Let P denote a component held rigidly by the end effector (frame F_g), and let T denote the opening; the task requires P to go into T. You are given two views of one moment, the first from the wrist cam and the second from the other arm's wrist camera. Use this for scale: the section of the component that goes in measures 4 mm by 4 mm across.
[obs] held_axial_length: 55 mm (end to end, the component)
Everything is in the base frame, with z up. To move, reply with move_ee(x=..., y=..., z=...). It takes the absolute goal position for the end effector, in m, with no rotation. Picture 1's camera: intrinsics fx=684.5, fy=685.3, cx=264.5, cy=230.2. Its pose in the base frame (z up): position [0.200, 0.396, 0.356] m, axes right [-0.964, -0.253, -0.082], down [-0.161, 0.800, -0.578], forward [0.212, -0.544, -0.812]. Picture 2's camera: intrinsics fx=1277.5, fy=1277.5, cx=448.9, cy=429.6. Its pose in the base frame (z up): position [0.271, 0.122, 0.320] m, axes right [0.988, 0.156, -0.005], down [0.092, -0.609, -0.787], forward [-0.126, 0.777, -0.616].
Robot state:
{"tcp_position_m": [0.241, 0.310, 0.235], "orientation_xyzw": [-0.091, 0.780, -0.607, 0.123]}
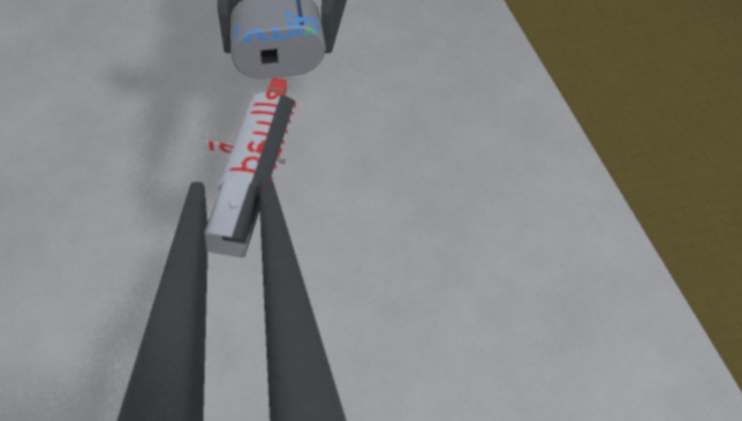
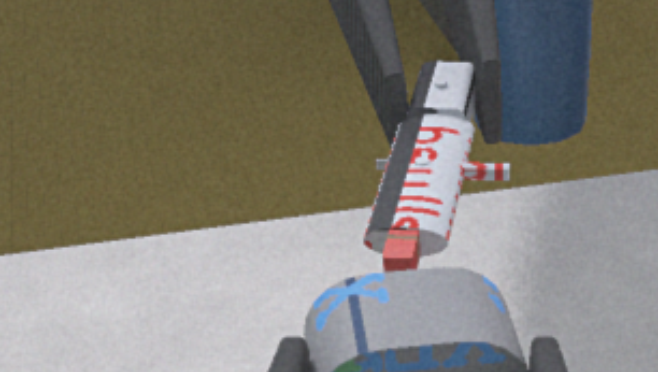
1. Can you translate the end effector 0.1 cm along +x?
move_ee(x=0.242, y=0.310, z=0.235)
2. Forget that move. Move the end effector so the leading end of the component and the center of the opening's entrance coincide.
move_ee(x=0.247, y=0.299, z=0.234)
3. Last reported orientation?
[-0.091, 0.780, -0.607, 0.123]
